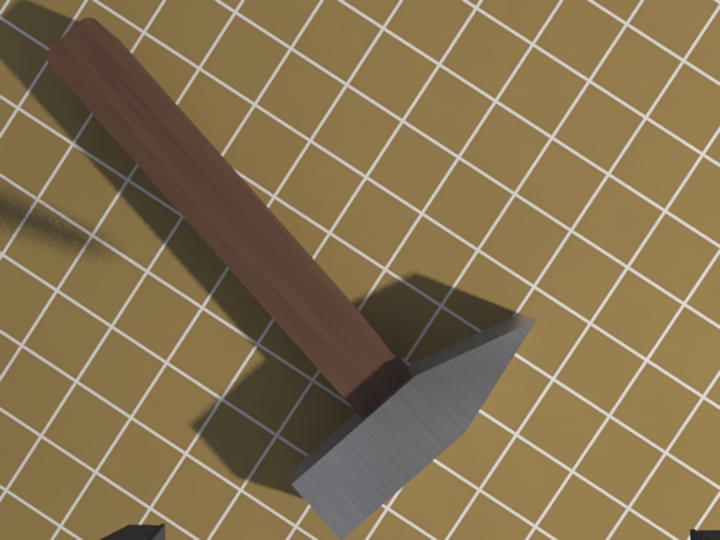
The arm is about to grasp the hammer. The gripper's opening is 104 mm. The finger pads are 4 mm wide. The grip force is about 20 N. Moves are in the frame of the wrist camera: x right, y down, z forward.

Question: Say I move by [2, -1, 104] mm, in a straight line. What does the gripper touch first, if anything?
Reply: The table

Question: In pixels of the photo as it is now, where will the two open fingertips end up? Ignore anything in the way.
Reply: [258, 413] and [549, 415]
